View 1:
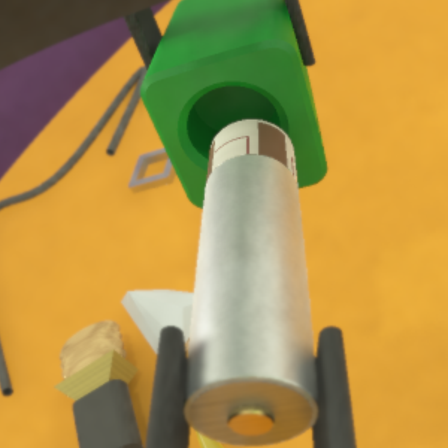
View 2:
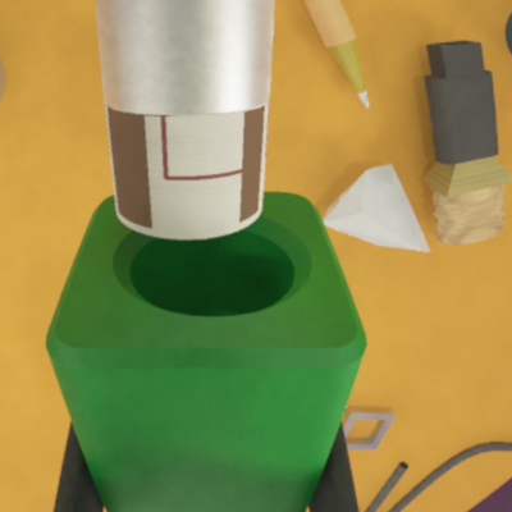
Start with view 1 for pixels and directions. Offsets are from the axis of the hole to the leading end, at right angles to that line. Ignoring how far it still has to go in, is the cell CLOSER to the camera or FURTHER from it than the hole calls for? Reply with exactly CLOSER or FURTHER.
FURTHER
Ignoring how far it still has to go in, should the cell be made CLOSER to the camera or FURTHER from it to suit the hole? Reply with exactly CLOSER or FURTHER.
CLOSER
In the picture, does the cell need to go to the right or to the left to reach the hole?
It needs to go to the left.
